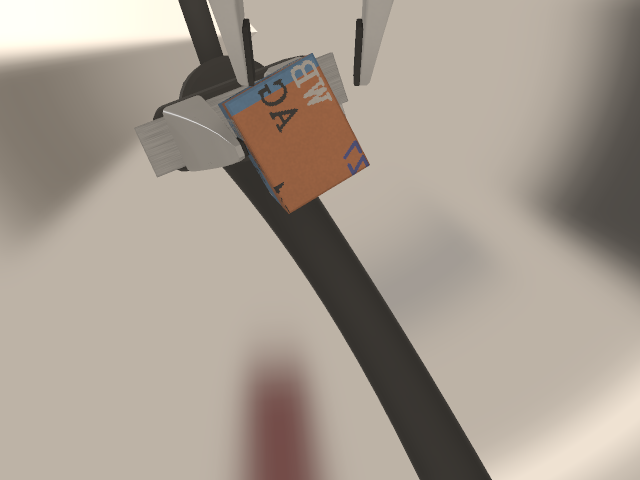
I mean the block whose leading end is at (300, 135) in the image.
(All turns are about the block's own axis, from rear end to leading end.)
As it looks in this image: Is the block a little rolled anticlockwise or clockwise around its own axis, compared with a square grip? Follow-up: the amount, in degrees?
8.5° anticlockwise
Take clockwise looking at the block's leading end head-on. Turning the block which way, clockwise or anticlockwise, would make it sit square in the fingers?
clockwise
